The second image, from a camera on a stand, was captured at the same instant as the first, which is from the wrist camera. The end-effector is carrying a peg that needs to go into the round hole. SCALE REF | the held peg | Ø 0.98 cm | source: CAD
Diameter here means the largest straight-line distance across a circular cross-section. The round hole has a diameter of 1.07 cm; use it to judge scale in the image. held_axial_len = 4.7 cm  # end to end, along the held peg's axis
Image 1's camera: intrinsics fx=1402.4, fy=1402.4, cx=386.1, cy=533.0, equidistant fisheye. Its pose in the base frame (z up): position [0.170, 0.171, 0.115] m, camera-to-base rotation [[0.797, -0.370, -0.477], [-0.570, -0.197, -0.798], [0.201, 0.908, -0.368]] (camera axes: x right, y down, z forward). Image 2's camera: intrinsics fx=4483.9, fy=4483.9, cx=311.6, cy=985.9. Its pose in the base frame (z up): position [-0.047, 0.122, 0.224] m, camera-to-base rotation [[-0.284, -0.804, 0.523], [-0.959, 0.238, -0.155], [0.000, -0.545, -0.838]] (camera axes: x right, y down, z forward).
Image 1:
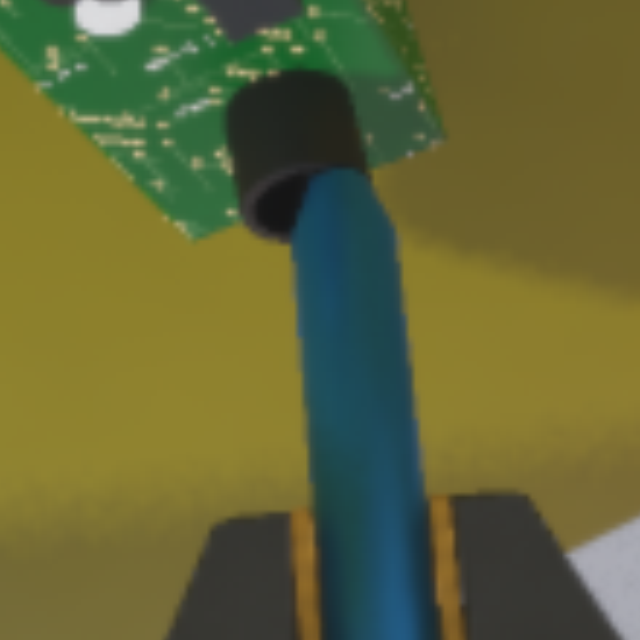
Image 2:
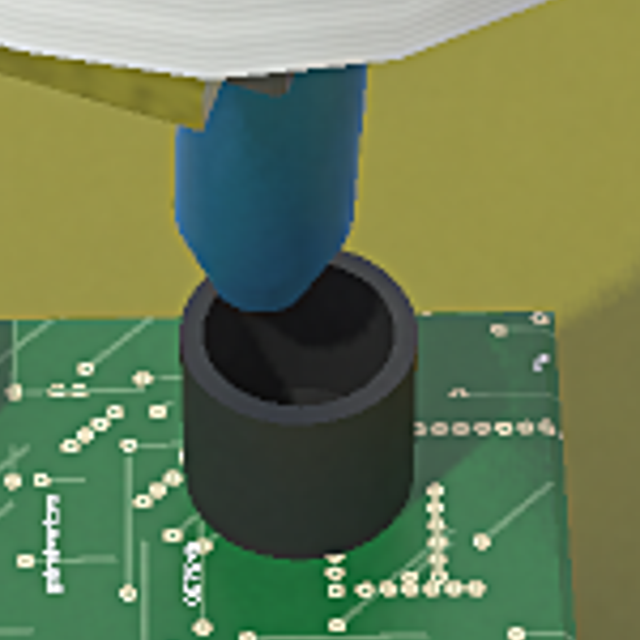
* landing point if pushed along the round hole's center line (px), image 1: x=337, y=178
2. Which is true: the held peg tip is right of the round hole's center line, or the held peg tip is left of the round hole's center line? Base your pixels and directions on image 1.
right
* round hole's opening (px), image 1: x=307, y=204
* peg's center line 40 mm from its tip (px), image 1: x=378, y=595
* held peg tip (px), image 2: x=259, y=269
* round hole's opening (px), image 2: x=298, y=332
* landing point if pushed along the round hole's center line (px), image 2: x=260, y=278
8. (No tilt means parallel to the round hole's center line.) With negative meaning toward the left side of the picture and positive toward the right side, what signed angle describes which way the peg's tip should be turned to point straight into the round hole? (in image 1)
-7°
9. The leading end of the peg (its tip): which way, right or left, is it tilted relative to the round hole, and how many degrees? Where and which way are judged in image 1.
Right, 7°
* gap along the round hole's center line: 1 mm
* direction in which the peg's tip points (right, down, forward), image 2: [-0.05, 0.43, 0.90]
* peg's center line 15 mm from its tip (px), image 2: x=270, y=105
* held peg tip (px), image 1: x=338, y=184
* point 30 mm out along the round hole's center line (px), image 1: x=368, y=481
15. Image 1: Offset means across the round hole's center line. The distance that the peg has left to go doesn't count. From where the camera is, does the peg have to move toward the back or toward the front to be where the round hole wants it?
back
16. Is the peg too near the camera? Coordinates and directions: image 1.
Yes
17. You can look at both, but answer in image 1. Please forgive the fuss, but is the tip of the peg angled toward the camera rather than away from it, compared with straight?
Yes
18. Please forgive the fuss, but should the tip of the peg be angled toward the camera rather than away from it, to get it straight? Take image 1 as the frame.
No
